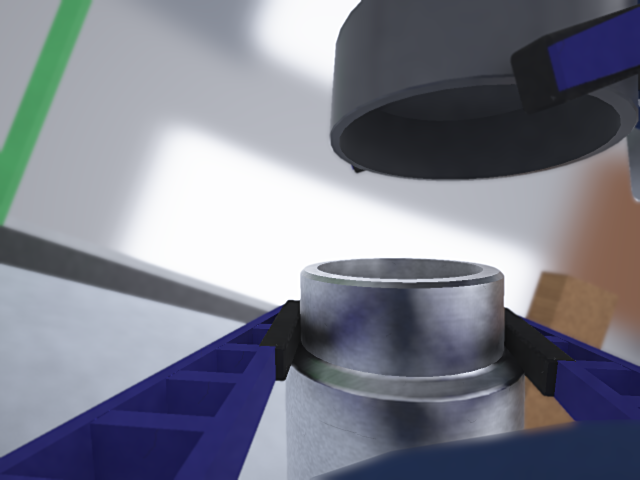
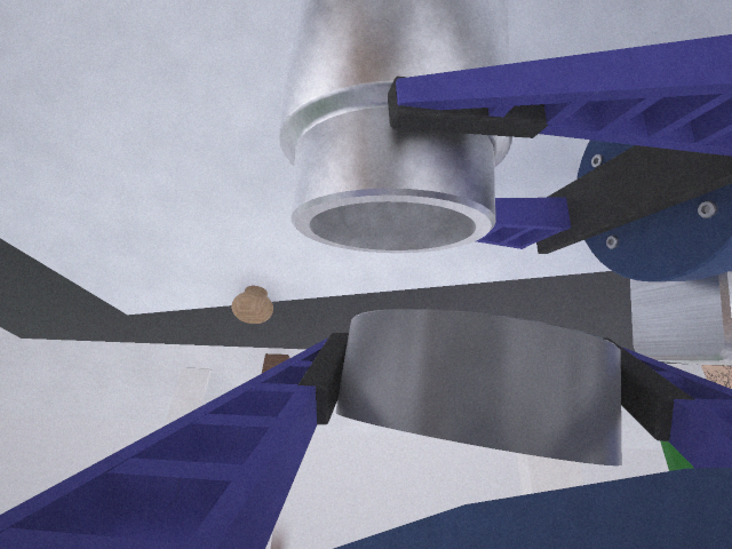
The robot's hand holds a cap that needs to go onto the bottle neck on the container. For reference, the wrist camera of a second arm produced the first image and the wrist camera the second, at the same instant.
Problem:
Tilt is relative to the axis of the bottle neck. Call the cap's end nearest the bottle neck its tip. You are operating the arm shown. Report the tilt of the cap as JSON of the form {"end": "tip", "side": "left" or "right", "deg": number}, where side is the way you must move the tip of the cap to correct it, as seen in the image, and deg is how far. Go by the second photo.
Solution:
{"end": "tip", "side": "left", "deg": 6}
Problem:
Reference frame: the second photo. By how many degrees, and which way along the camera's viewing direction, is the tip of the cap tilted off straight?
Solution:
7° away from the camera
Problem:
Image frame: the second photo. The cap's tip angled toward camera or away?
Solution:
away
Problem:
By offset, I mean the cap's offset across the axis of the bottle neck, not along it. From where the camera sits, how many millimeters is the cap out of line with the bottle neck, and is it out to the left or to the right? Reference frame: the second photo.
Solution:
21 mm, to the right
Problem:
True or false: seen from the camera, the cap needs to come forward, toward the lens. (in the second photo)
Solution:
False
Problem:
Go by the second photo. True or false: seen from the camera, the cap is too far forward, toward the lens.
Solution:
True
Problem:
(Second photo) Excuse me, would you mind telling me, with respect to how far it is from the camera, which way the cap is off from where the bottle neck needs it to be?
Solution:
Too near the camera
